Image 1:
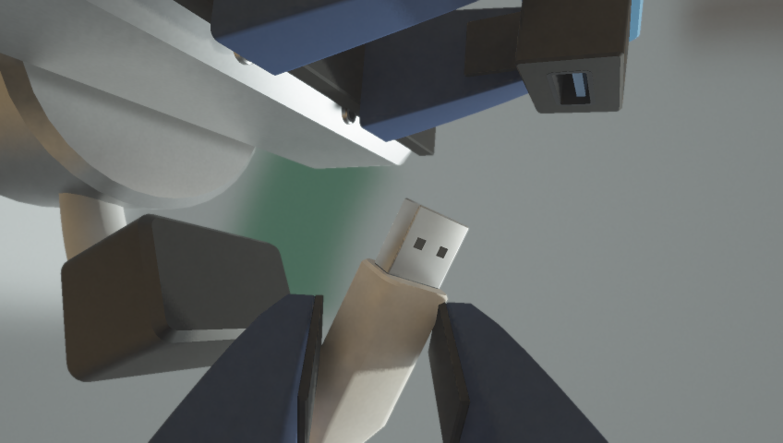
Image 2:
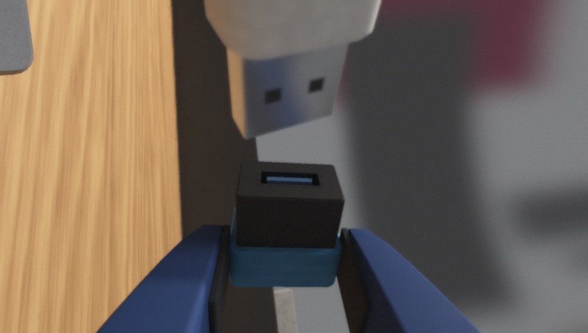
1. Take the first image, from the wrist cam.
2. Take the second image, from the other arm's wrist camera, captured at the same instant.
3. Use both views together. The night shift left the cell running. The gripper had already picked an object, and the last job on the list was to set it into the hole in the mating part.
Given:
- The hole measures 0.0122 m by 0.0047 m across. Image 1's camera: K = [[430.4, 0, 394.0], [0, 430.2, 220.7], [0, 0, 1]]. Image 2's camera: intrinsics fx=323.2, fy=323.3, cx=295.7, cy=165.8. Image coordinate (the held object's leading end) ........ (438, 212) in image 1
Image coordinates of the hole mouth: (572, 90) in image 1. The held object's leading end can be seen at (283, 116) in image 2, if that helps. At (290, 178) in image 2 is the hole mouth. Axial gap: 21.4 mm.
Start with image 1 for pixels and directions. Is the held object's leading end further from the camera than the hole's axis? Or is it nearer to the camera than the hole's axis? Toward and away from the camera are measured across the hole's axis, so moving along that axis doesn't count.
further

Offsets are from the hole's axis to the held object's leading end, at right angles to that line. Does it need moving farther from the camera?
No.

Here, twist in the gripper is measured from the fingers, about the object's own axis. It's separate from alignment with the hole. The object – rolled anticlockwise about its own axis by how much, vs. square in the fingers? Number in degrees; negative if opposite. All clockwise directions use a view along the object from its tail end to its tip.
-30

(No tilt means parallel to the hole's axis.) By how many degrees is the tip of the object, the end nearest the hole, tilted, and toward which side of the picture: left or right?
19° to the right

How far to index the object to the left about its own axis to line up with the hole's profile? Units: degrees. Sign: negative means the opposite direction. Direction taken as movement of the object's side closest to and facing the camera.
-25

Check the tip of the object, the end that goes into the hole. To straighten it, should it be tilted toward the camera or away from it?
Away from it

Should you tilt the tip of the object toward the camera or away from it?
away

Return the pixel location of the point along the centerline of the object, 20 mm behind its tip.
(386, 318)

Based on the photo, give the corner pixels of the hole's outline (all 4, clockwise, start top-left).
(551, 74), (586, 72), (590, 103), (560, 104)

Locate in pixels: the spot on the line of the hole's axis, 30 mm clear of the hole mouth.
(551, 281)

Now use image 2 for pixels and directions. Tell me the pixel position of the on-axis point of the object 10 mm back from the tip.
(289, 43)

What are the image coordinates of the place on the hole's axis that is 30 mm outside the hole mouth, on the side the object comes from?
(305, 24)

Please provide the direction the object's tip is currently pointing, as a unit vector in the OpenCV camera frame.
[-0.09, 0.63, 0.77]

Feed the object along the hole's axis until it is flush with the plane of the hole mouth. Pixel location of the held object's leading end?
(274, 240)

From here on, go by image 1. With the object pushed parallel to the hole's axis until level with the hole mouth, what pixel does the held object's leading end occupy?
(454, 87)
